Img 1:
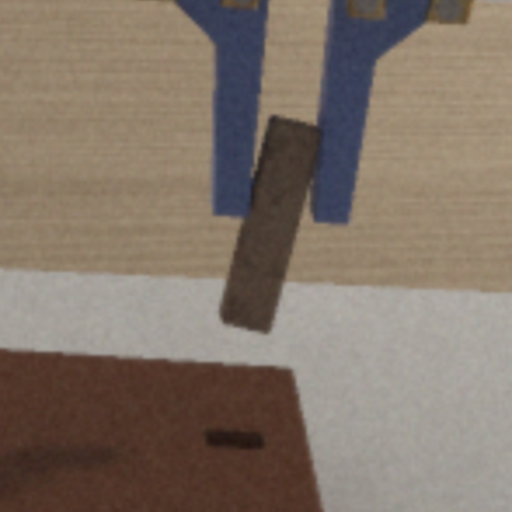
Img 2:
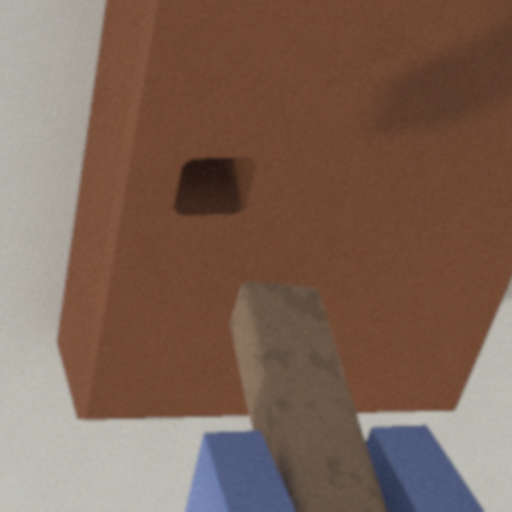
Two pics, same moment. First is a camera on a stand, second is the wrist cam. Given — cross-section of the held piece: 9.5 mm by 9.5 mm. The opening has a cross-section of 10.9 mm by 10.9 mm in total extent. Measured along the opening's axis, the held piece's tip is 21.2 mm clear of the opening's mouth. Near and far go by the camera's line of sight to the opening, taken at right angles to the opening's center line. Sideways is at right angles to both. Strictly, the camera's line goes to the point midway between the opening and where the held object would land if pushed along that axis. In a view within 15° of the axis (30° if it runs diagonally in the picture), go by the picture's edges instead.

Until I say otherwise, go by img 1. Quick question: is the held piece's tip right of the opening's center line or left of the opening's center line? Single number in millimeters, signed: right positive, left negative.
0
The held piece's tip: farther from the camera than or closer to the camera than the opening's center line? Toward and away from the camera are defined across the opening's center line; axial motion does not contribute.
Farther
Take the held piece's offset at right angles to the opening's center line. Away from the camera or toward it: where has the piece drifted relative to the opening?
Away from it
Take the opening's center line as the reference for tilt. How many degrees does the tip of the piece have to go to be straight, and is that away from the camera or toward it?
5°, away from the camera
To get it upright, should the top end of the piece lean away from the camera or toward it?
toward
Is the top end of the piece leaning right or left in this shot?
Right.
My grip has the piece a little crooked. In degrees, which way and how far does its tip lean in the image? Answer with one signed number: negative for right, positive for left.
9°
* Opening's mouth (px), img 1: (234, 439)
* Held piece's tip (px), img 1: (243, 325)
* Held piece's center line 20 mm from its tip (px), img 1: (271, 219)
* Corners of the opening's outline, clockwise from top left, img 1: (203, 428), (262, 432), (265, 450), (205, 446)
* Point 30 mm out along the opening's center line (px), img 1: (249, 279)
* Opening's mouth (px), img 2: (214, 186)
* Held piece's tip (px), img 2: (272, 305)
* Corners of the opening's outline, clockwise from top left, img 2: (183, 158), (259, 156), (244, 214), (171, 215)
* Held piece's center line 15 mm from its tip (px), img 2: (300, 413)
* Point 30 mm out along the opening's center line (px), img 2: (302, 357)
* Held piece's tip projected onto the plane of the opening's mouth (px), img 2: (214, 191)
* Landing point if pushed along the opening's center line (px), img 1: (233, 437)
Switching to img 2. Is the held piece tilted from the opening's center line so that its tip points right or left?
Right
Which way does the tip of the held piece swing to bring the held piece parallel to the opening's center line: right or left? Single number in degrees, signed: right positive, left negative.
-10
